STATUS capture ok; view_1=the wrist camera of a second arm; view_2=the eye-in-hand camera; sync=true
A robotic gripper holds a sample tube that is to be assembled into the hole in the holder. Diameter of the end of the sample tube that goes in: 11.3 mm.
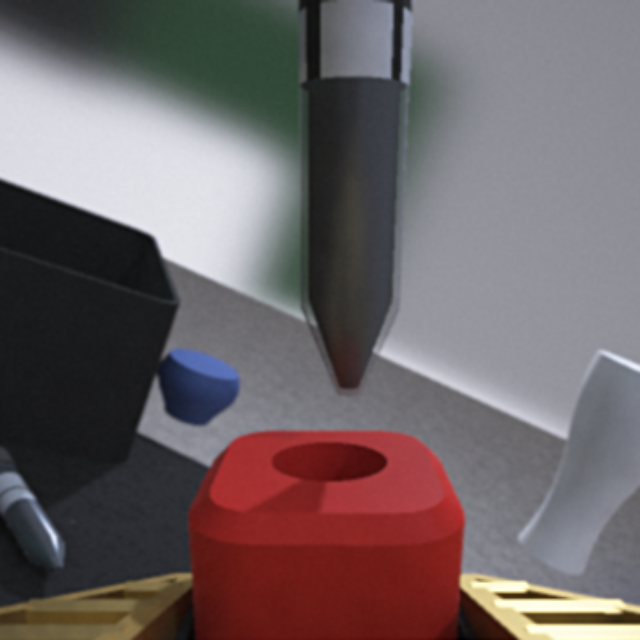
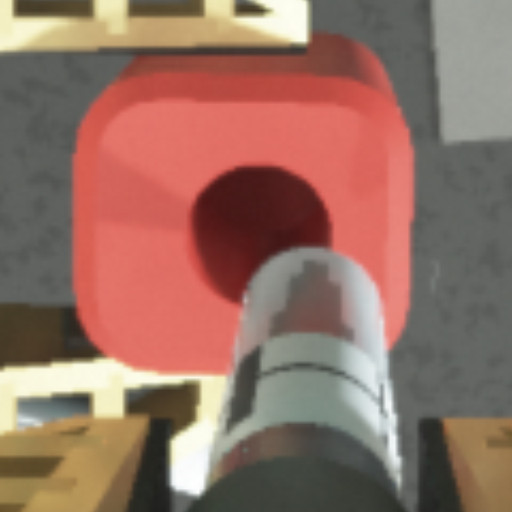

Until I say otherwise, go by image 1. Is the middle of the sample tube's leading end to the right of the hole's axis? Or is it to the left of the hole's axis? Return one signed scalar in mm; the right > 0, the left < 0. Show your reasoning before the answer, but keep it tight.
Leading end at [348, 393], hole at [329, 460]
Gap along the axis ≈ 6.7 mm
Pushed straight in, it lands at [348, 446]
Its miss has a component of 18.6 px to the right
Scale that way ≈ 8.41 px/mm
Offset = 18.6 / 8.41 = 2.2 mm
Final answer: 2.2
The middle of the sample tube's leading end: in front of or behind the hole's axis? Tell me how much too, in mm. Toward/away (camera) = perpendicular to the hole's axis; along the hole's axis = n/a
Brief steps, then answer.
Image 1: leading end at [348, 393], hole at [329, 460]
Image 2: leading end at [313, 282], hole at [258, 236]
Let g be the gap along the axis, d the offset away from image 1's camera, and s the offset to the right in image 1
s ≈ 2.2 mm
In image 1 it looks 8.0 mm out along the axis: 0.94 g + 0.34 d - 0.01 s = 8.0
In image 2 it looks 5.2 mm across the axis (right is positive): 1.0 d + 0.09 s = 5.2
Solving: g = 6.7 mm, d = 5.0 mm
Final answer: Behind, 5.0 mm
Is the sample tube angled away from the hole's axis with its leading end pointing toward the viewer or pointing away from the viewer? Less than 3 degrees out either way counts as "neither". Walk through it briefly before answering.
If it were straight, the sample tube would be seen about 76° from end-on
It's seen about 75° from end-on
Its rear end leans 76 - 75 = 1° toward the viewer, so its leading end points away from the viewer
Final answer: neither
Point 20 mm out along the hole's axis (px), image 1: [330, 283]
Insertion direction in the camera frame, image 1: [-0.01, 0.95, 0.30]
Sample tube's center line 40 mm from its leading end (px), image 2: [304, 456]
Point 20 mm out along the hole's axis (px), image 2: [251, 297]
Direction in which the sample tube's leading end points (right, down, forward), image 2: [0.02, -0.14, 0.99]
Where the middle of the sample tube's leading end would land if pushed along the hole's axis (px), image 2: [313, 262]
